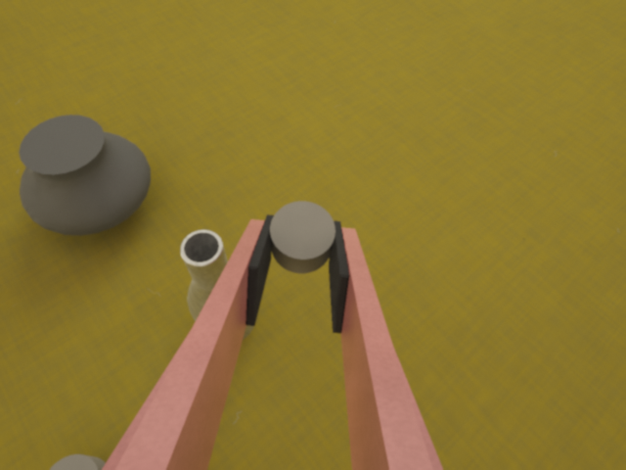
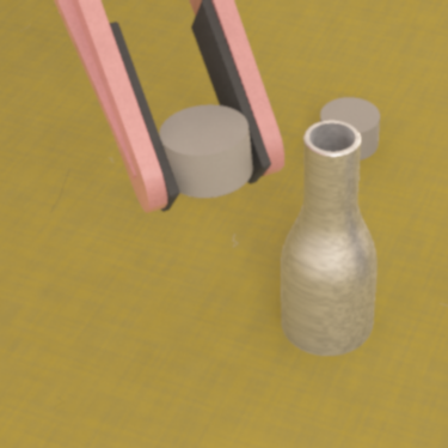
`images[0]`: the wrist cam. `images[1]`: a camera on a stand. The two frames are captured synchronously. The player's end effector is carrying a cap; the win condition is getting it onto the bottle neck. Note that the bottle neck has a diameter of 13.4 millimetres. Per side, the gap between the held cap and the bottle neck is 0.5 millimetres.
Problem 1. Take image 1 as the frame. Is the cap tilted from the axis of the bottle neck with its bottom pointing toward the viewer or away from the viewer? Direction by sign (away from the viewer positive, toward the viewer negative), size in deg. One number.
5

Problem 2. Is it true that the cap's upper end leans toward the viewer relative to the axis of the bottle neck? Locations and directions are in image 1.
Yes

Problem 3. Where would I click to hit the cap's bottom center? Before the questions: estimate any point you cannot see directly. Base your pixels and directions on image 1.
(301, 245)

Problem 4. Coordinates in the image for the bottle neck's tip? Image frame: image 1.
(201, 247)

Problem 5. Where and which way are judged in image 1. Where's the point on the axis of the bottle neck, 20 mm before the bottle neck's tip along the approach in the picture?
(188, 211)

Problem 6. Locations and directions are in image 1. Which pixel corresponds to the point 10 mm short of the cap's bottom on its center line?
(302, 231)

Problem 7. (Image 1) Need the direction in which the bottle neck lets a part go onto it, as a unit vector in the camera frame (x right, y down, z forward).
[-0.04, 0.51, 0.86]

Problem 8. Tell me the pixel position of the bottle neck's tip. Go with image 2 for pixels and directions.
(332, 137)

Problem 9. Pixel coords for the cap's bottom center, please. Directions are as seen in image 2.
(209, 172)

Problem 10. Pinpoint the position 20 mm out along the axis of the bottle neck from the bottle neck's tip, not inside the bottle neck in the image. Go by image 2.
(334, 65)

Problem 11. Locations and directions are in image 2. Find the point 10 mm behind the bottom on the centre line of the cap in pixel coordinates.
(204, 135)

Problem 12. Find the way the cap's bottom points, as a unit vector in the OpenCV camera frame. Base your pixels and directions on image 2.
[0.04, 0.74, 0.67]

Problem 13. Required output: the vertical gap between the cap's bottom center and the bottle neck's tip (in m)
0.0020

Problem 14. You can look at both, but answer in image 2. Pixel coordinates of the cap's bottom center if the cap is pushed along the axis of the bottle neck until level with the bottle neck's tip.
(210, 179)

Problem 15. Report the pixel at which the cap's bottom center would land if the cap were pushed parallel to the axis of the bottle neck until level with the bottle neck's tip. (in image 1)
(301, 248)

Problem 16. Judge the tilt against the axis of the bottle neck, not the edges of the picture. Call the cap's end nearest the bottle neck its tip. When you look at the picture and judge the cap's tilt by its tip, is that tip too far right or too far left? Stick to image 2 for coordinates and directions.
The tip is too far right.

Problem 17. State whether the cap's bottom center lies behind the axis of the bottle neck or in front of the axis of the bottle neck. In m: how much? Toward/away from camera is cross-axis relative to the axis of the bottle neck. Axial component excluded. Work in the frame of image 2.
0.0146 m in front

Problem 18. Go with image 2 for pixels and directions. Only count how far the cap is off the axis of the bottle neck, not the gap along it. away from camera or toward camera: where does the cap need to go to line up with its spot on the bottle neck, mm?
away from camera, 14.6 mm
